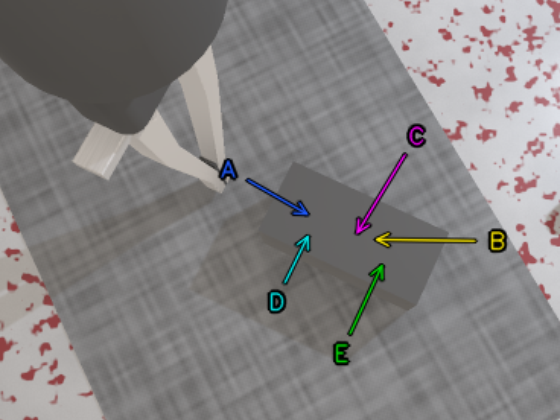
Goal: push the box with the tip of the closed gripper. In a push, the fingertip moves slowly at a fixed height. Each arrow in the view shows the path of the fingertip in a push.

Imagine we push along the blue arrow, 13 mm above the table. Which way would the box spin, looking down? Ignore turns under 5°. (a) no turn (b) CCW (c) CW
a

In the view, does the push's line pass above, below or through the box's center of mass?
Through it

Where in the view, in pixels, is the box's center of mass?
[352, 238]

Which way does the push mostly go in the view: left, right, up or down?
right

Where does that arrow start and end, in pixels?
From [247, 180] to [306, 213]
